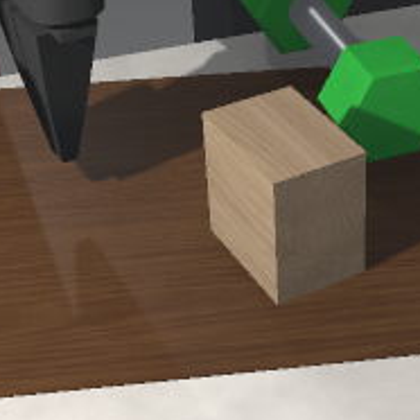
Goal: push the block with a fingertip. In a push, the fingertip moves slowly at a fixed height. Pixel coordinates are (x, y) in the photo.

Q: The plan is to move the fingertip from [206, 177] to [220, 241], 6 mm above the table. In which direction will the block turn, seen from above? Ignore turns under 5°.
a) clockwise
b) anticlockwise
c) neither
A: b
